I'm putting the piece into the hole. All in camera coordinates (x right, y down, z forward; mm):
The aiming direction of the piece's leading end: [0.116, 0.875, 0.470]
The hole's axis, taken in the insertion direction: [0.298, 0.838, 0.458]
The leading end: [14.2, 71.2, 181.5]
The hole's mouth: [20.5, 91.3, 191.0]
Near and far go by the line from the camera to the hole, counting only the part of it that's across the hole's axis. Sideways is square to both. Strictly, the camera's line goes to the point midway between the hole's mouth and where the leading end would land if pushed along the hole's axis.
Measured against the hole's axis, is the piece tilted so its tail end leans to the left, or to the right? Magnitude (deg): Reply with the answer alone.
10° right

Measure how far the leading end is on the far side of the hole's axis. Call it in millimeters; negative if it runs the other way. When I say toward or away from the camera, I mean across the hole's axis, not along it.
1

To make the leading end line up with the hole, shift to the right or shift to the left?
left
